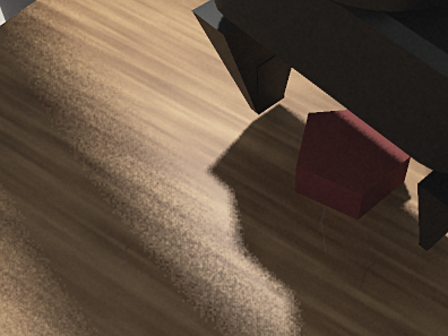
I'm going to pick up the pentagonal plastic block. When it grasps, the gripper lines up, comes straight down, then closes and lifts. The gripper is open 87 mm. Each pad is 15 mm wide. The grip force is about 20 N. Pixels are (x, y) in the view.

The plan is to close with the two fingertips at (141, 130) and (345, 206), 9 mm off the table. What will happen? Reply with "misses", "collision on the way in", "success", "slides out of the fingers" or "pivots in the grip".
collision on the way in
